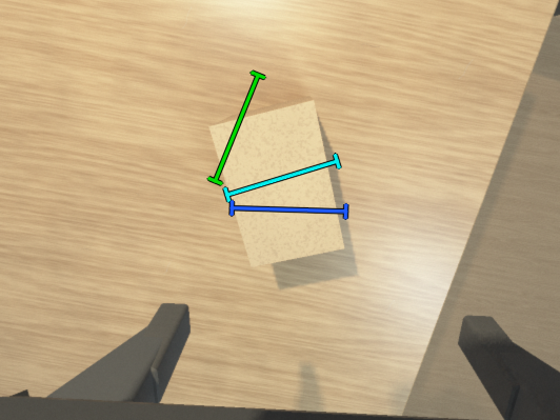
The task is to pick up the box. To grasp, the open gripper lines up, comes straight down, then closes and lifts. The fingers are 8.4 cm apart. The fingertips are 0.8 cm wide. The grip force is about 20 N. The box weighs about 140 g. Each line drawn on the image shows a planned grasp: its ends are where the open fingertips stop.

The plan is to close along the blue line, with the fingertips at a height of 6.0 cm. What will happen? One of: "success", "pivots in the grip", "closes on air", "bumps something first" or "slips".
success
